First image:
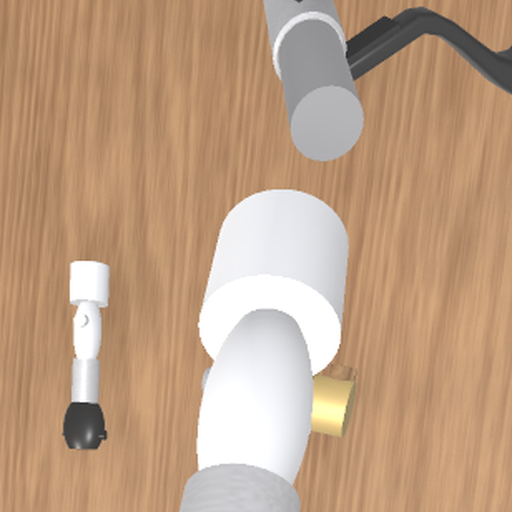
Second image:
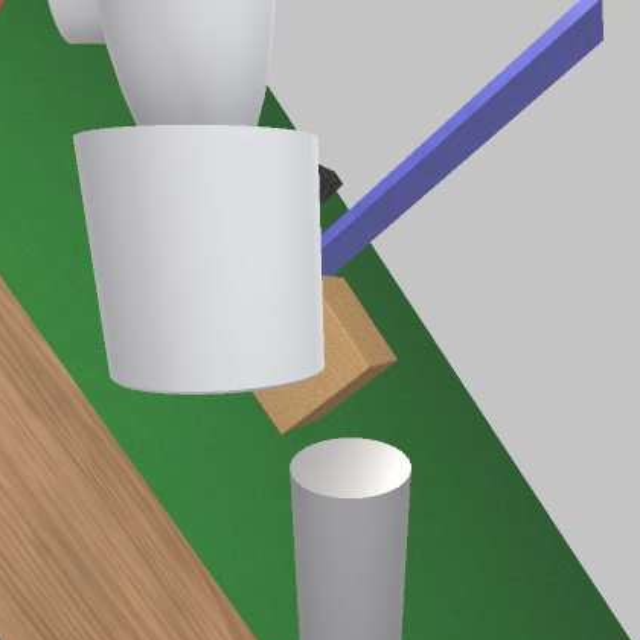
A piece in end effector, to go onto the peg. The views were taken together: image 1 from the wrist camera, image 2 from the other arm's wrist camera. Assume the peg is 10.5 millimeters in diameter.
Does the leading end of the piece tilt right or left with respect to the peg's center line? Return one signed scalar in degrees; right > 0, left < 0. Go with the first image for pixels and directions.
11

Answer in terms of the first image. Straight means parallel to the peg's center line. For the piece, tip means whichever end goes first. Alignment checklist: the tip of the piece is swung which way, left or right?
right

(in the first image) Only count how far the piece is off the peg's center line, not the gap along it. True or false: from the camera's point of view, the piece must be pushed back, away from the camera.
False

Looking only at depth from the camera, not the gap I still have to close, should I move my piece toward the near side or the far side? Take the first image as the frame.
Toward the near side.

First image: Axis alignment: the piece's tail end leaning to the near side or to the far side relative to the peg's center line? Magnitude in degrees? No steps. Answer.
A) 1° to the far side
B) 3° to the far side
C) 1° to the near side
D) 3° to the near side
B

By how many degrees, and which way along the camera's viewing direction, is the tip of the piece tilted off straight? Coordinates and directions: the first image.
3° toward the camera

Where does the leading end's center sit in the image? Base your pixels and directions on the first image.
[283, 247]

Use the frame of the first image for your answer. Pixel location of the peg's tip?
[326, 124]

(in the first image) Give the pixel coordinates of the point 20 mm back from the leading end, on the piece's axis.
[268, 334]

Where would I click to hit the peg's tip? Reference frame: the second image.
[350, 466]

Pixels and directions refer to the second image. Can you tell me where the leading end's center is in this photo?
[219, 371]

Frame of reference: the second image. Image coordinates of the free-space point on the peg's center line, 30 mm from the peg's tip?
[350, 37]

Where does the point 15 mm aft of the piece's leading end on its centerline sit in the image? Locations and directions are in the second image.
[204, 200]

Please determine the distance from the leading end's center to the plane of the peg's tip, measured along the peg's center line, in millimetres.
3 mm

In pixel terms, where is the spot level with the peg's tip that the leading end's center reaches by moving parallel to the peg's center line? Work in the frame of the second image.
[223, 403]

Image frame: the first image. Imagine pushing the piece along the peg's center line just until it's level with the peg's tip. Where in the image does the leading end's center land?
[281, 236]

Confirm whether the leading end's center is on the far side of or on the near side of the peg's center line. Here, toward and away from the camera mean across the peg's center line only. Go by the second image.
far side
